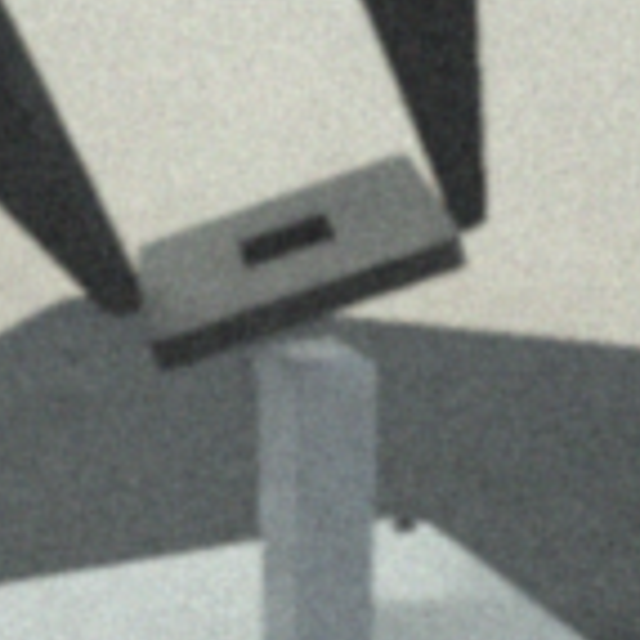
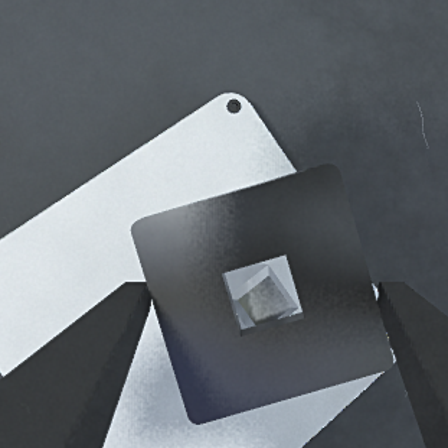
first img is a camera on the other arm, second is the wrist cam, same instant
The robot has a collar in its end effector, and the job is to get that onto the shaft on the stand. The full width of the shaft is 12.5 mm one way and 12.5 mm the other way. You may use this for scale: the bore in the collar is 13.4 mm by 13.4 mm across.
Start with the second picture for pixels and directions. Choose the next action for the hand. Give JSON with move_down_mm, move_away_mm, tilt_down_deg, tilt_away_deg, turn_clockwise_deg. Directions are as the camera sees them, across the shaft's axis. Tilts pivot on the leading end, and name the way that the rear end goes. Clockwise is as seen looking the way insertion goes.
{"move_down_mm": 2.6, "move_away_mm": 4.4, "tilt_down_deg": -14, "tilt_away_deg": 13, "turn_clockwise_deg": -18}
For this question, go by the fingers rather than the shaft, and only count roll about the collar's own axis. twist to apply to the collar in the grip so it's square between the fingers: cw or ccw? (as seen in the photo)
cw
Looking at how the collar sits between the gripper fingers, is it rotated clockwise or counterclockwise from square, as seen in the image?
Counterclockwise
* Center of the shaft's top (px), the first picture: [316, 349]
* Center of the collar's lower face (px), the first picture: [296, 270]
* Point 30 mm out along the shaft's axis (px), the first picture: [312, 139]
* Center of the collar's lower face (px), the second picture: [263, 290]
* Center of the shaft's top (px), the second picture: [264, 303]
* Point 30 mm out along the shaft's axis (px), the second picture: [312, 320]
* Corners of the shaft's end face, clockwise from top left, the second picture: [237, 300], [269, 275], [291, 307], [260, 332]
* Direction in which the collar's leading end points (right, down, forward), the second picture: [0.00, -0.06, 1.00]
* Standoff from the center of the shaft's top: 10.4 mm
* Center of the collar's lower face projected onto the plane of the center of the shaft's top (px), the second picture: [250, 286]
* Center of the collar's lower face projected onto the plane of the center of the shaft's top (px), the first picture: [297, 340]
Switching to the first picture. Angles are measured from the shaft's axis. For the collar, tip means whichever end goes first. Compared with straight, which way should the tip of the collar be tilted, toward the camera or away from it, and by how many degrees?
Toward the camera, 6°
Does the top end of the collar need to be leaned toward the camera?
No
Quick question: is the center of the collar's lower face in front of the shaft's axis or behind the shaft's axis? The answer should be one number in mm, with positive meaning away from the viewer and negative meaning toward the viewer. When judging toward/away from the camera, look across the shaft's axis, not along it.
4.5
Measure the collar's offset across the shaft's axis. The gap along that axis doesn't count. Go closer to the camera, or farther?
Closer.
